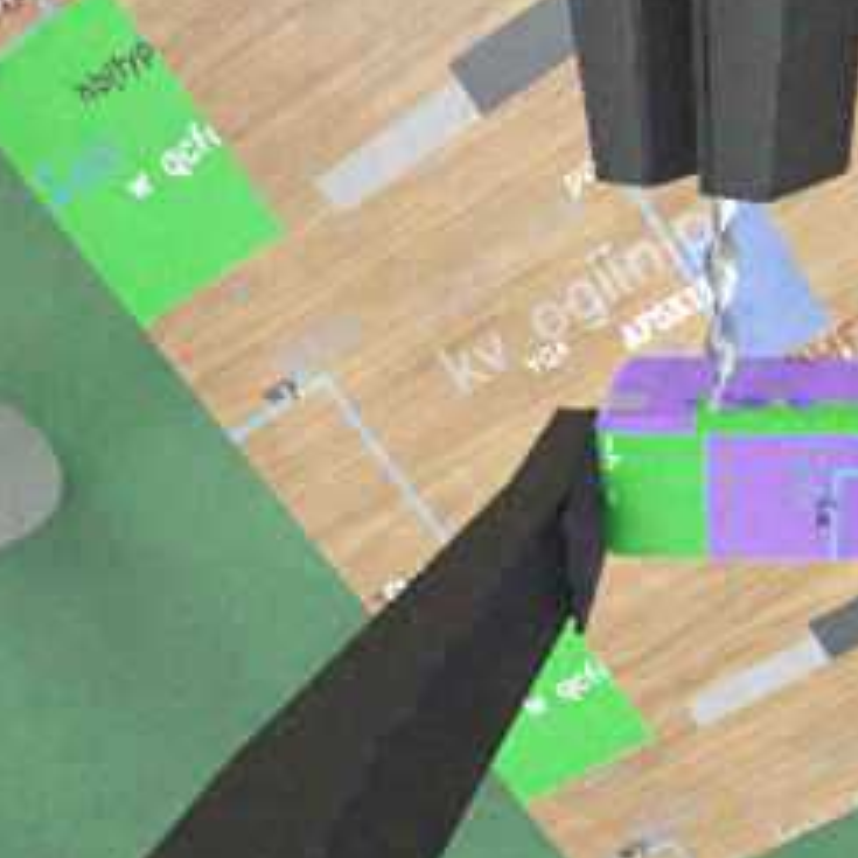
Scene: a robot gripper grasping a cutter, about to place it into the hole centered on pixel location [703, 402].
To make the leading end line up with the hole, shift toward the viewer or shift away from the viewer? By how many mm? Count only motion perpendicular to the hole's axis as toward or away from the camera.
Away, 5.4 mm
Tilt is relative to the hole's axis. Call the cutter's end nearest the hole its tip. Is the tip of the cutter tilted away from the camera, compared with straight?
Yes
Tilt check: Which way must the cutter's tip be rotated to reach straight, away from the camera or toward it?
The tip must be rotated 9.2° toward the camera.
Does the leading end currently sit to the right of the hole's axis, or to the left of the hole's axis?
Right
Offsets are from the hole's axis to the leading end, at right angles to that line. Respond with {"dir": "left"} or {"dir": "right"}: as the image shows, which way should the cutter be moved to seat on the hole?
{"dir": "left"}
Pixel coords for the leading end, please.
(720, 406)
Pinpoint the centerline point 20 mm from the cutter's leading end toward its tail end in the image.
(721, 259)
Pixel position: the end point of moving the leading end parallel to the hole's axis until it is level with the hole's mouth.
(720, 418)
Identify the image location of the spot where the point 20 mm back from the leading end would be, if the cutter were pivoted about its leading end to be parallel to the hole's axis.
(718, 250)
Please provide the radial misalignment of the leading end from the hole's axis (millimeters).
5.9 mm
